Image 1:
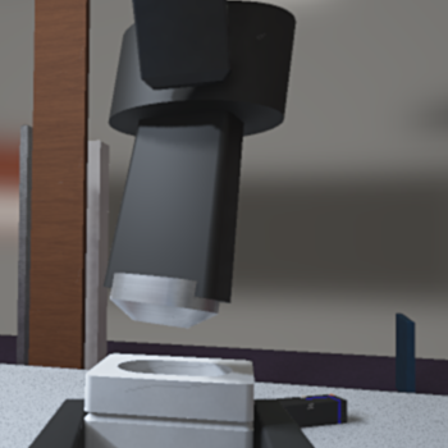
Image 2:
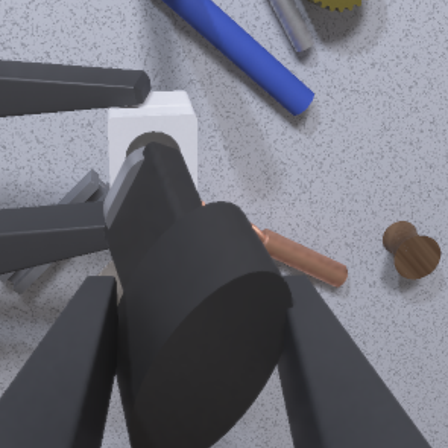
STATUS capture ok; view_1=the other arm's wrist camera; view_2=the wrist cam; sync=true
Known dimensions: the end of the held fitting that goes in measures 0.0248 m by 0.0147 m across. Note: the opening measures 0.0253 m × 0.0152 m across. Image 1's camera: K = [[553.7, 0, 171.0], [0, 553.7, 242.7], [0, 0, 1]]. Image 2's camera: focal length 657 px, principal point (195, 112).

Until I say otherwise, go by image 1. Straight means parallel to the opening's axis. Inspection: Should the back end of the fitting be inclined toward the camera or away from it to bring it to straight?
The back end should be inclined 7° toward the camera.
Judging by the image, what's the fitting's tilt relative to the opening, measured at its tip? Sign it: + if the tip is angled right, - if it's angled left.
-7°
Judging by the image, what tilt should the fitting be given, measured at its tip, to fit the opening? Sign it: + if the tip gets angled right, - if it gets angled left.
7°
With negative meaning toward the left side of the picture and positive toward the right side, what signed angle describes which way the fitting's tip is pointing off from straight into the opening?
-7°
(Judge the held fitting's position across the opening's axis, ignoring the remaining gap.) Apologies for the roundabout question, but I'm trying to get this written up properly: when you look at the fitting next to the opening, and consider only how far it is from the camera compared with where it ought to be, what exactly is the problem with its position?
It's too close to the camera
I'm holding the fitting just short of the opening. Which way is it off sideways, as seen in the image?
Left.
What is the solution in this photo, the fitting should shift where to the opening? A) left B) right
B
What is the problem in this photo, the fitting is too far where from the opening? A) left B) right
A
